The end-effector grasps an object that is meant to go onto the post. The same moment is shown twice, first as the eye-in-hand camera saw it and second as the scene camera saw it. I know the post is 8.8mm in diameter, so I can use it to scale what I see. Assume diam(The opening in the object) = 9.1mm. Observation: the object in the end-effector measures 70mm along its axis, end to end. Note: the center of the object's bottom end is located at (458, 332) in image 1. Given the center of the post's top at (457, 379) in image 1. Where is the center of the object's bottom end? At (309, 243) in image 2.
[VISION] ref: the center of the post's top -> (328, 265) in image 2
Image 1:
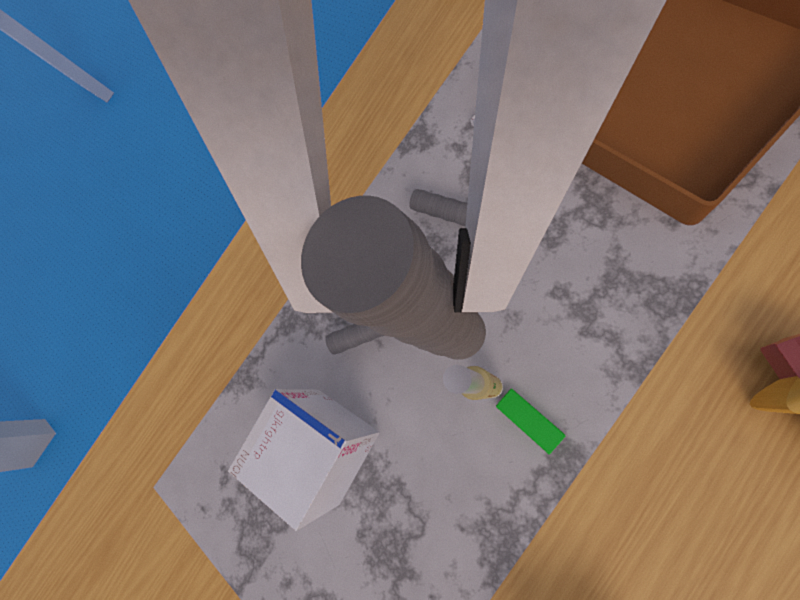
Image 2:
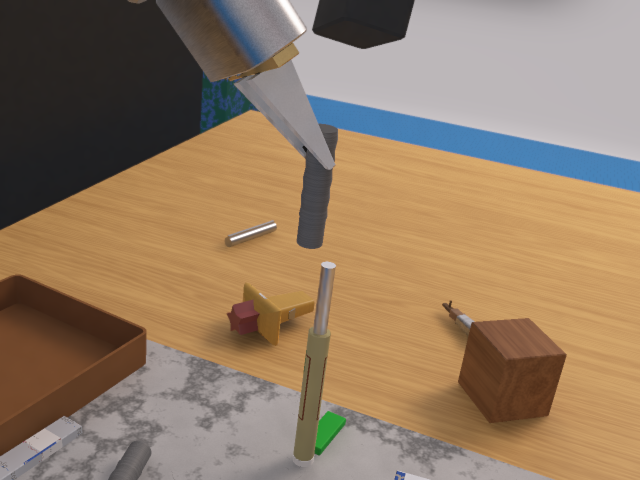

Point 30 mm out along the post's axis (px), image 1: (438, 375)
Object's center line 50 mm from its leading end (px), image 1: (404, 291)
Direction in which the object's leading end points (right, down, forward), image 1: [0.31, 0.21, 0.92]
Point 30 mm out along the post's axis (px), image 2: (334, 218)
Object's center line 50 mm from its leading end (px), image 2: (319, 163)
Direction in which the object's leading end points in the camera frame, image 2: [-0.12, 0.89, 0.44]
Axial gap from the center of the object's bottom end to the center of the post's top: 13.3 mm
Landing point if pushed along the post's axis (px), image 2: (307, 263)
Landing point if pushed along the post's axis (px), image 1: (464, 338)
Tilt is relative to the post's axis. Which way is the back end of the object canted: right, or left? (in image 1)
It's canted left.
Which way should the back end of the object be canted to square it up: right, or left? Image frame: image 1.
It should be canted right.
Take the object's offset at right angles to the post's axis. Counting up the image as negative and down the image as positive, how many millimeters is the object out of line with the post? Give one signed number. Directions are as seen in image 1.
-12.6 mm
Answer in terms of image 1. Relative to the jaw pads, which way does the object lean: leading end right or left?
Right
